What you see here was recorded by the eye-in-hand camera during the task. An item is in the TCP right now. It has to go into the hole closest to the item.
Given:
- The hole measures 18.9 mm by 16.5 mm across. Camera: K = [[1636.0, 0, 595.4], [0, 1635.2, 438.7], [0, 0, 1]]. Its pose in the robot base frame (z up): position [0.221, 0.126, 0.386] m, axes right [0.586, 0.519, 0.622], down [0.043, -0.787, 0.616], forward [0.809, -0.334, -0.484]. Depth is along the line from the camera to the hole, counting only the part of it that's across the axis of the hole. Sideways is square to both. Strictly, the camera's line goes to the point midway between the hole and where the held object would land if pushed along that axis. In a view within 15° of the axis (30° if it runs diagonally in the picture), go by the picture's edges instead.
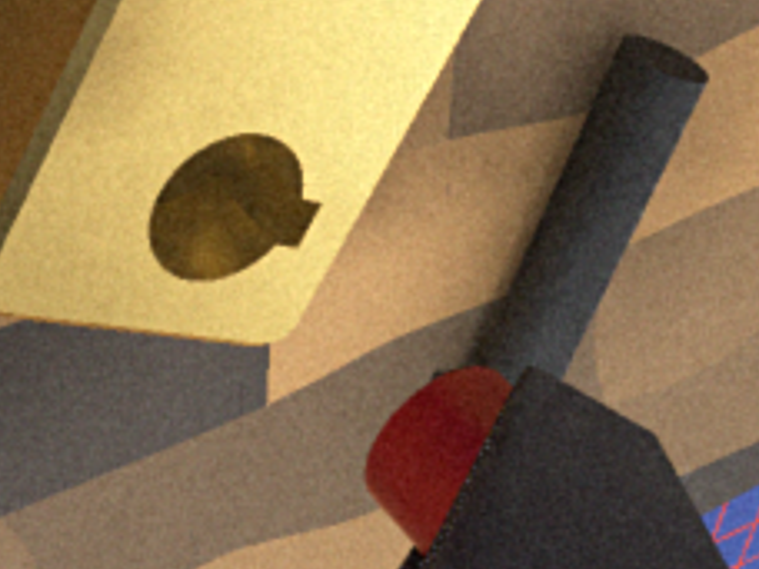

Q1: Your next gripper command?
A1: It's lined up and straight, so guide it straight in.

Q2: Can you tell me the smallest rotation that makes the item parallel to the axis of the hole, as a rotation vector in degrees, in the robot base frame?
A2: [0, 0, 0]

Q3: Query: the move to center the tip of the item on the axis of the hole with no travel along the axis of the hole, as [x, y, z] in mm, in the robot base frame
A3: [0.4, 0.0, 0.0]
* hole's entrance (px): (228,209)
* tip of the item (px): (439,438)
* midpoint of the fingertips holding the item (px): (526,498)
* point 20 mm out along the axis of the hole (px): (344,333)
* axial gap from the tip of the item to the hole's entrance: 35.0 mm
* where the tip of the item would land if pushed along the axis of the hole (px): (224,208)
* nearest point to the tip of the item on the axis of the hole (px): (443,438)
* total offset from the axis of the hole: 0.4 mm
